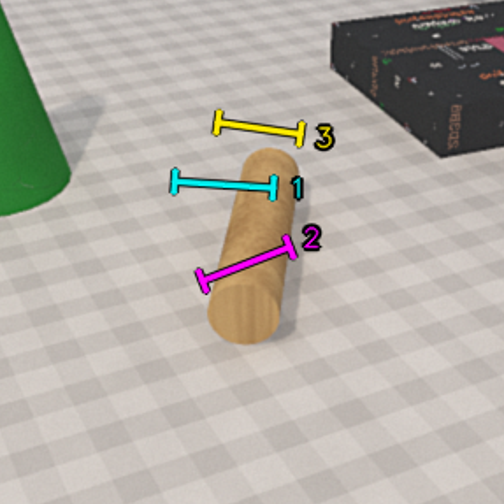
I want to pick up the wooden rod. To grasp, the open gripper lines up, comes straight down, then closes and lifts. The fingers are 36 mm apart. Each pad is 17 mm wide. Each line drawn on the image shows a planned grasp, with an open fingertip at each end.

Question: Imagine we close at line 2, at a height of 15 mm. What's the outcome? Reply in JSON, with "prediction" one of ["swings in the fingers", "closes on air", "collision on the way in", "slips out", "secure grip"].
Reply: {"prediction": "collision on the way in"}
